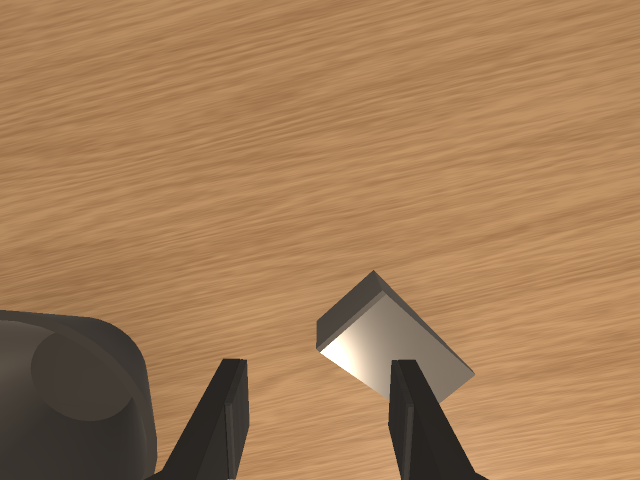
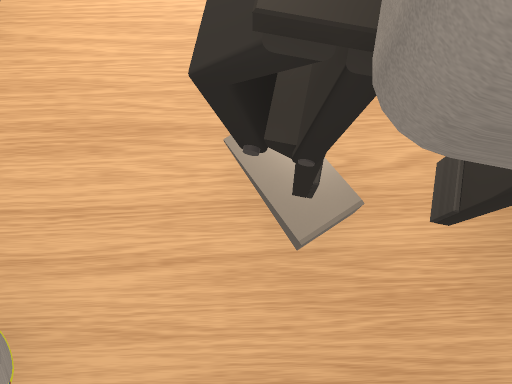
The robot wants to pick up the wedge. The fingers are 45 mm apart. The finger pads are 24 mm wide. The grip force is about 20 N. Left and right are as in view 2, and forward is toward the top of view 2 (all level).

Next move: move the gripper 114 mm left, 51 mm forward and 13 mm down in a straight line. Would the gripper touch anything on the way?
No.
